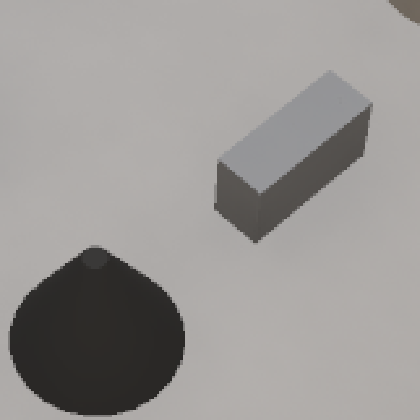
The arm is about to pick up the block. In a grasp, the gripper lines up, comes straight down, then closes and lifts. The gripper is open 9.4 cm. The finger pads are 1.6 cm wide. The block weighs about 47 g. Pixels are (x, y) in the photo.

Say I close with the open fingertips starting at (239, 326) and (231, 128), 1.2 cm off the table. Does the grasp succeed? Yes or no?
No
